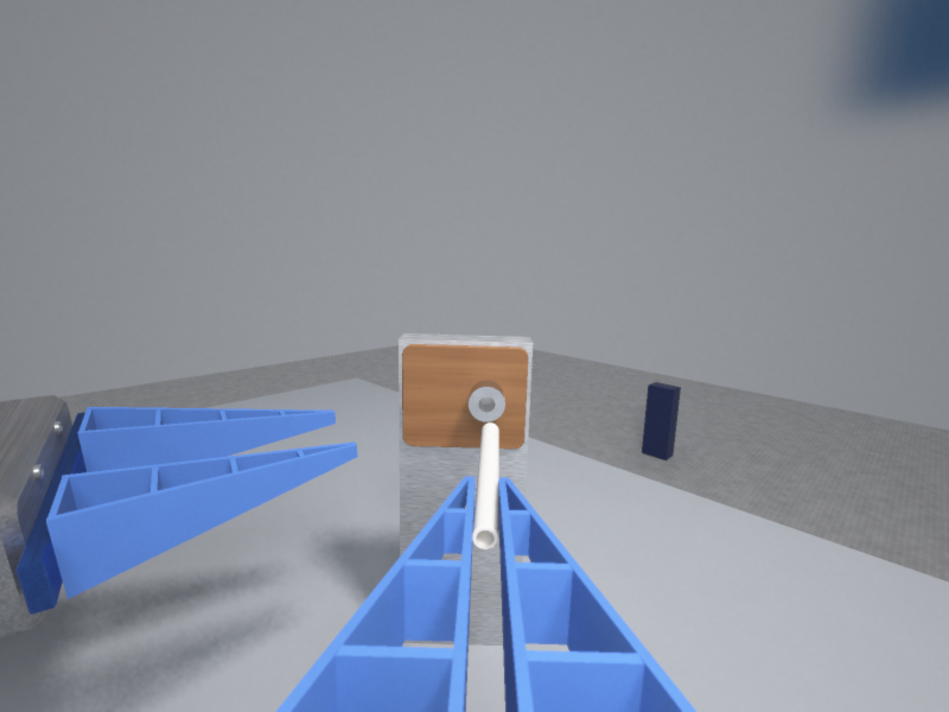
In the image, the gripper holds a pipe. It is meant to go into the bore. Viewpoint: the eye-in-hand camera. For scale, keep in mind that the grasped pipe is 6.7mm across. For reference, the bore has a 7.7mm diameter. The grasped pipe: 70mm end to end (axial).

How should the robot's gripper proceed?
Move the pipe 1.3 mm left and 2.2 mm to the far side. Then push it straight in.
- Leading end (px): (490, 430)
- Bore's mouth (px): (486, 404)
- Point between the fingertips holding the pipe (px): (486, 486)
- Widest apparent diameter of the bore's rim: 16 px
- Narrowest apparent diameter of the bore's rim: 16 px
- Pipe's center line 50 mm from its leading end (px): (487, 496)
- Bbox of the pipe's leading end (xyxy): [481, 422, 498, 438]
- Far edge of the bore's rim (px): (487, 412)
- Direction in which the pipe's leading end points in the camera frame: [0.03, -0.22, 0.97]
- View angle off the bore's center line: 18°
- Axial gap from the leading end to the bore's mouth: 40.3 mm
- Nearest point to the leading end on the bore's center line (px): (487, 436)
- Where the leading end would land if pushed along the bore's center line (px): (489, 399)
